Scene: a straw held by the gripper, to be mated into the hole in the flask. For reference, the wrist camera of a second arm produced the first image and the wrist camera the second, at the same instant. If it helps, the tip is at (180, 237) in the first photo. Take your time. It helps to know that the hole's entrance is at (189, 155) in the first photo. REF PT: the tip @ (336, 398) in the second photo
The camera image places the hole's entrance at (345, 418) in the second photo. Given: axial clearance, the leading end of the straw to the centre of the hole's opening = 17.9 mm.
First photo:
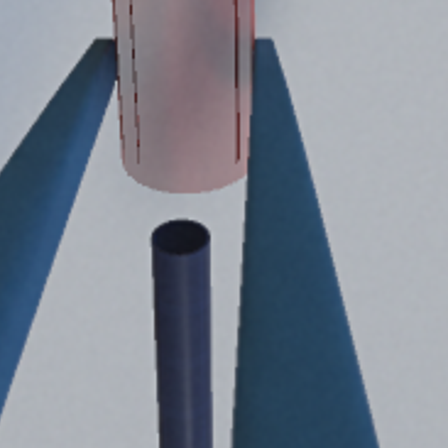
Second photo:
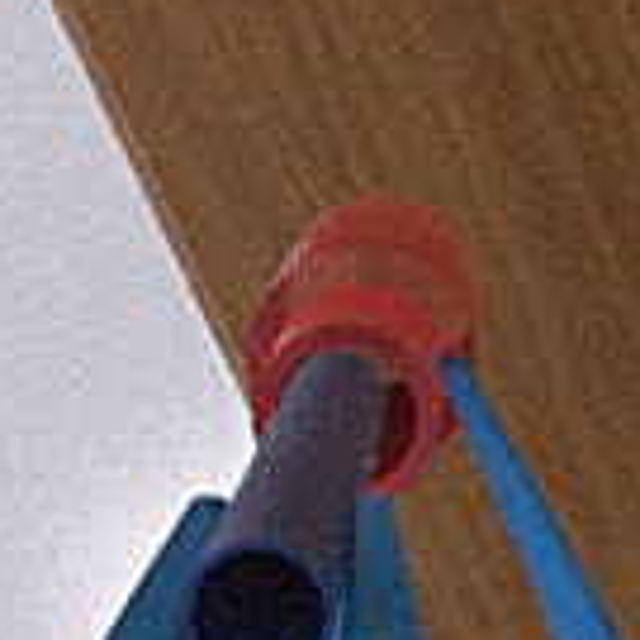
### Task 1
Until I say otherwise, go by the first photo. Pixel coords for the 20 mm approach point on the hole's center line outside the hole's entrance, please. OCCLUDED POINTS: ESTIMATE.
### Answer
(192, 267)

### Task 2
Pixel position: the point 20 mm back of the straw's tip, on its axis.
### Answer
(183, 336)

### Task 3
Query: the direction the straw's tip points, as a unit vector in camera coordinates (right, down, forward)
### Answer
[0.02, -0.88, -0.48]

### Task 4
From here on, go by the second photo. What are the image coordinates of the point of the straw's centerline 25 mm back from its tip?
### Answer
(321, 441)

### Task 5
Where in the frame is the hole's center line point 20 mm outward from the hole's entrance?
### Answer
(334, 457)

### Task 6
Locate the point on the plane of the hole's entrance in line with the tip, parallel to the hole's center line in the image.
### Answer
(346, 367)

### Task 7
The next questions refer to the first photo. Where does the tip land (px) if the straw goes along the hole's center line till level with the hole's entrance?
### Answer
(176, 138)

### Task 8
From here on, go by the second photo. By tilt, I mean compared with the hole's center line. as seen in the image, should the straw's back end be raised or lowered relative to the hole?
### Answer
it should be lowered.

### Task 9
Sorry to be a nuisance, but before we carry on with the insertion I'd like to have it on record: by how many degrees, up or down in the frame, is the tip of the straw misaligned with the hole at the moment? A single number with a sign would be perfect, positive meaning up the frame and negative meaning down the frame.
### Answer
-2°

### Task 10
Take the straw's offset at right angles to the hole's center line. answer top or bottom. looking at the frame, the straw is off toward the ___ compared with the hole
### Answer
top

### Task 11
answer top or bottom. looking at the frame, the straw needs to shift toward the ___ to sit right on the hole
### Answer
bottom

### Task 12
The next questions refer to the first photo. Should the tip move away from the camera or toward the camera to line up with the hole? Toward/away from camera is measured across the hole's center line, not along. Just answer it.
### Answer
toward

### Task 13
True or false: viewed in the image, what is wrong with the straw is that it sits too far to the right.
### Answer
False

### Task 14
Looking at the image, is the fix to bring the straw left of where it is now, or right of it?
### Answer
The fix is to bring it right.
